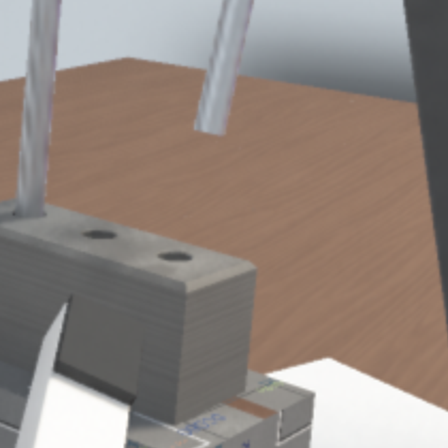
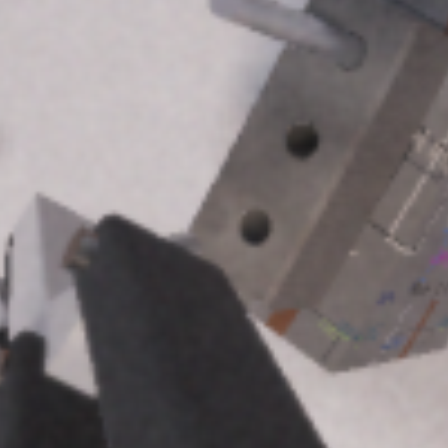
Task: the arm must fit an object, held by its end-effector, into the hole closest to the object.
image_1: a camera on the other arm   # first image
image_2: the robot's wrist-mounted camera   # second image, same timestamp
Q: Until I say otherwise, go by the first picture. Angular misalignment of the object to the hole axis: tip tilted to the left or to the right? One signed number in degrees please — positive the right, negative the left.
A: -7.4

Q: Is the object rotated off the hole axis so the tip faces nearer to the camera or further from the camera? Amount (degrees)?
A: Nearer, 9.9 deg

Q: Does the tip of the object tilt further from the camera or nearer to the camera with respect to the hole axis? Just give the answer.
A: Nearer

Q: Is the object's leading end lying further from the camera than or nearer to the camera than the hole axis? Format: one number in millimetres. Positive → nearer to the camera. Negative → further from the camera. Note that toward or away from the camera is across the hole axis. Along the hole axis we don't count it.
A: 1

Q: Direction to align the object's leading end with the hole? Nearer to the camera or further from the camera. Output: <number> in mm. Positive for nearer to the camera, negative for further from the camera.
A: -1
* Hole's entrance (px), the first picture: [174, 255]
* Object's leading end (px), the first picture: [208, 132]
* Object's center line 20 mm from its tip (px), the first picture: [230, 36]
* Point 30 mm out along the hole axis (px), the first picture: [187, 112]
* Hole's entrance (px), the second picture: [254, 226]
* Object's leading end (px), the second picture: [184, 248]
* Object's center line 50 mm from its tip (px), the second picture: [65, 284]
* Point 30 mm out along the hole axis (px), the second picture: [179, 221]
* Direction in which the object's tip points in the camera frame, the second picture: [0.45, -0.05, 0.89]
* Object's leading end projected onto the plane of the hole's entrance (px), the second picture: [250, 250]
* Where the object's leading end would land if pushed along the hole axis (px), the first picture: [197, 259]

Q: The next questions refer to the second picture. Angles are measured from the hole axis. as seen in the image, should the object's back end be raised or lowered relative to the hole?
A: it should be raised.
